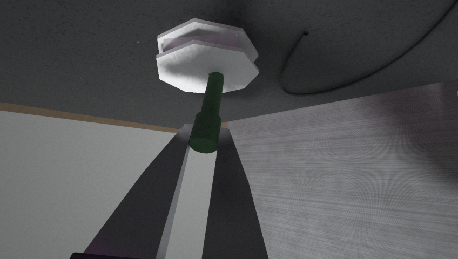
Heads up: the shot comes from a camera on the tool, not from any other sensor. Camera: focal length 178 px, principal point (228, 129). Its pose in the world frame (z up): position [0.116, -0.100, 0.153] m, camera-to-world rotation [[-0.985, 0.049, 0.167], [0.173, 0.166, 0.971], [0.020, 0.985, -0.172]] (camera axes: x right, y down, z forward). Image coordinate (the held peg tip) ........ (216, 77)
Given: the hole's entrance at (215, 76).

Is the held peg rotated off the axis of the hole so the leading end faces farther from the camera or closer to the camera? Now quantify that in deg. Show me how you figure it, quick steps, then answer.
If it were straight, the held peg would be seen about 64° from end-on
It's seen about 38° from end-on
Its tail end leans 64 - 38 = 26° closer to the camera, so its leading end points farther from the camera
=> Farther, 26°

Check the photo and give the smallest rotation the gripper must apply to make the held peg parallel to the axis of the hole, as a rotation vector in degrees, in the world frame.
[-28, -1, 0]

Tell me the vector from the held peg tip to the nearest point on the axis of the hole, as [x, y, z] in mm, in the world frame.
[2.8, 8.0, 0.0]

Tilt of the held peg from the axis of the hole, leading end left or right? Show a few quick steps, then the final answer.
Leading end at (216, 77)
50 mm back along its center line: (208, 118)
If it were straight, that would be at (217, 130)
The difference has a component of 7.7 px left
At about 1.2 px/mm, that's 7.7 / 1.2 = 6.4 mm
Its tail end leans asin(6.4 / 50) = 7° that way, so its leading end points right
=> Right

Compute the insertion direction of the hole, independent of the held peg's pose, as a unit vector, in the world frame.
[0.00, 0.00, -1.00]

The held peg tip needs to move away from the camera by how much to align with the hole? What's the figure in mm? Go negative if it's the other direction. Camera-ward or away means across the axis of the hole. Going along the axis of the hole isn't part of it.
+8.5

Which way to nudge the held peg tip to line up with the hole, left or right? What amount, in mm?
Left, 0.8 mm
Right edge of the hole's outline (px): (223, 76)
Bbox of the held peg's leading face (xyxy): [209, 72, 223, 83]
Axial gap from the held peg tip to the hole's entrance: 5.9 mm
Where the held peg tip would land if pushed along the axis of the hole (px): (216, 72)
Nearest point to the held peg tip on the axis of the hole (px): (215, 81)
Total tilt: 28°
